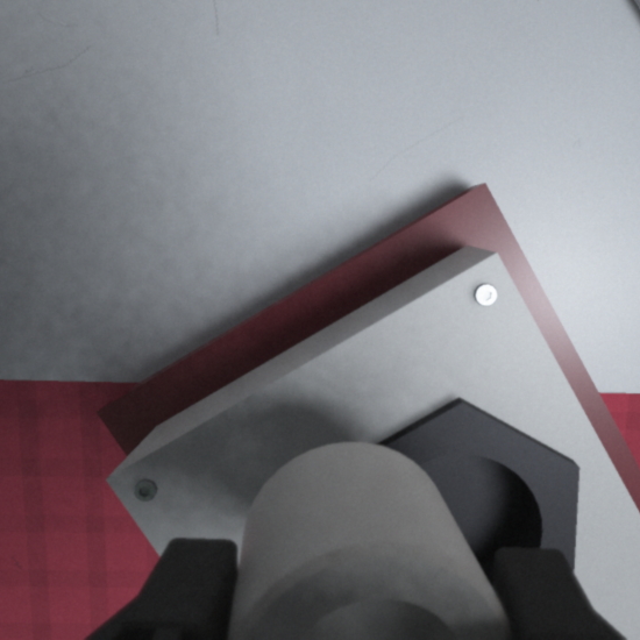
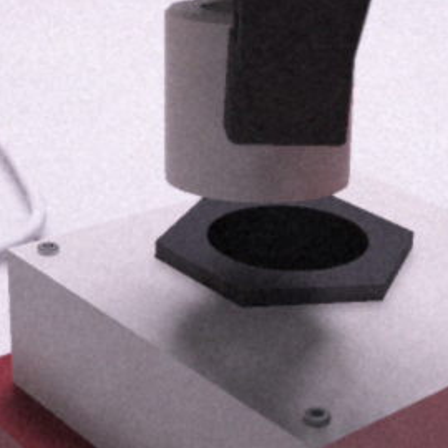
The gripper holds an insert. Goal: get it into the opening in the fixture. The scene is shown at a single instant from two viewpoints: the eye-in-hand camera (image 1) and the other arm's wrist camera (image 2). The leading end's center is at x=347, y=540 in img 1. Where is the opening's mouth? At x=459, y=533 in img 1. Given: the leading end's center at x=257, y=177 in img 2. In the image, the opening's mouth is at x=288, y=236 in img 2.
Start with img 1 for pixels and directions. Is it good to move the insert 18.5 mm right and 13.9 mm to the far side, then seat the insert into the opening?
Not yet. Tilt the insert's rear end 6.4° left, pivoting on its leading end. Then make that move, and guide it straight in.
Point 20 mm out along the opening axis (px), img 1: x=482, y=602
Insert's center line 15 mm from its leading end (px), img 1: x=359, y=604
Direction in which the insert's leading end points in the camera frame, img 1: [-0.13, -0.15, 0.98]
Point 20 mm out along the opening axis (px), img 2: x=294, y=137
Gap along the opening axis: 20.3 mm
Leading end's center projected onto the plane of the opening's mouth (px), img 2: x=252, y=286
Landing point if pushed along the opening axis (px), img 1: x=349, y=480

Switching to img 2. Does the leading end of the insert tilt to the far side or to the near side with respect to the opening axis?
Near side
